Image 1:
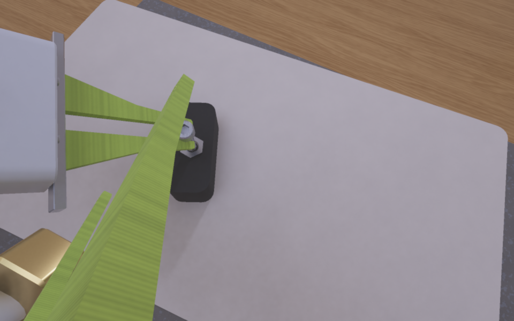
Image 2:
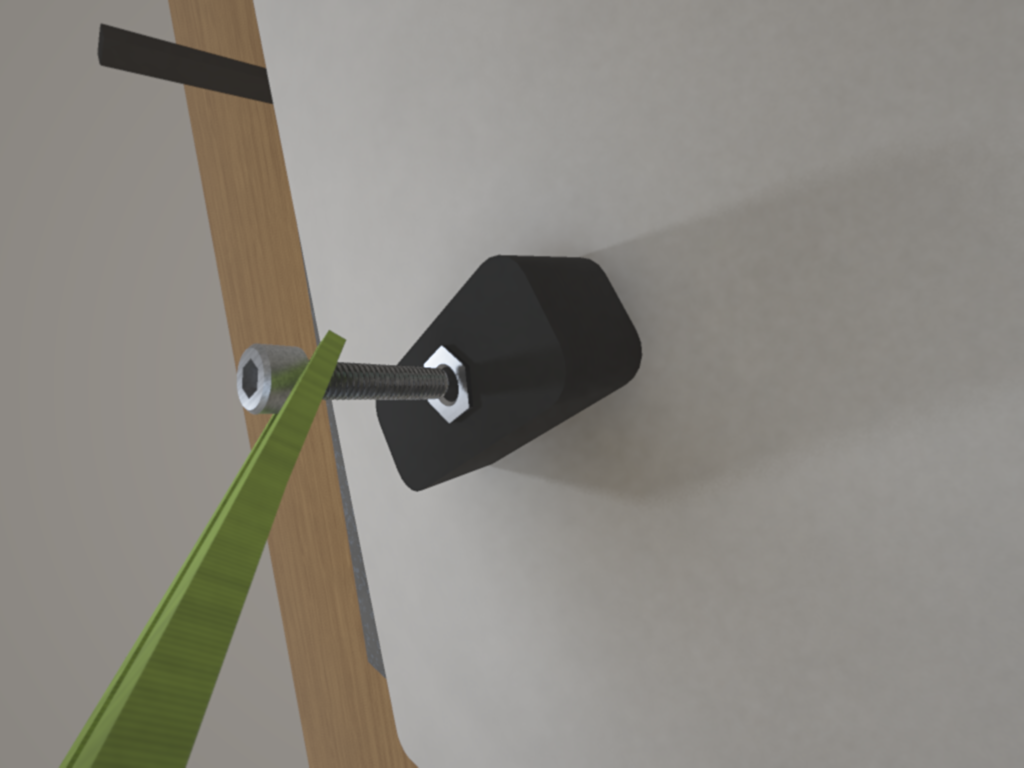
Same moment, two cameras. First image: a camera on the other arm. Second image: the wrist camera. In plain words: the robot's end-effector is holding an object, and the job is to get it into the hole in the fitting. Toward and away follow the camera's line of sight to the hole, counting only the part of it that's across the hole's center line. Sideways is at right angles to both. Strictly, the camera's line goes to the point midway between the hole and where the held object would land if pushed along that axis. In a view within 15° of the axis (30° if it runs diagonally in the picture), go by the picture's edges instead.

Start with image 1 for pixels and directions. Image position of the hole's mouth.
(191, 146)
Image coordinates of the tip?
(191, 146)
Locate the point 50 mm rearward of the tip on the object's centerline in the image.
(184, 131)
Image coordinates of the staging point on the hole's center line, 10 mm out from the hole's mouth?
(189, 141)
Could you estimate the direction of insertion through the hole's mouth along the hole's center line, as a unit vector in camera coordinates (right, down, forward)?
[-0.02, 0.40, 0.92]
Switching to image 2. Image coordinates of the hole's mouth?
(445, 385)
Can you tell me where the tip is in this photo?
(438, 383)
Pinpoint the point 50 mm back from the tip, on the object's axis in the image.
(272, 379)
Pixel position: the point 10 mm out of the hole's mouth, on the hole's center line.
(418, 390)
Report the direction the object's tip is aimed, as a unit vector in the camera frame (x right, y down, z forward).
[0.62, 0.02, 0.78]
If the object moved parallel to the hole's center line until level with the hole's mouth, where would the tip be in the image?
(447, 381)
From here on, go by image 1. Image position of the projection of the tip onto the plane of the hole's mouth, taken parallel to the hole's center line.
(191, 148)
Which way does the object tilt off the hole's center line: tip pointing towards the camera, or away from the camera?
Away
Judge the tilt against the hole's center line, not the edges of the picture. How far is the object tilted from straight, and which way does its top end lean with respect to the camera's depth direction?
13 degrees, top end toward the camera
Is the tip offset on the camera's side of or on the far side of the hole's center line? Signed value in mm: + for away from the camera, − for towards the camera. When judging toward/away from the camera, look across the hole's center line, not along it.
-2
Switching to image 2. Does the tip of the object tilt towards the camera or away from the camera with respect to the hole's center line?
Away
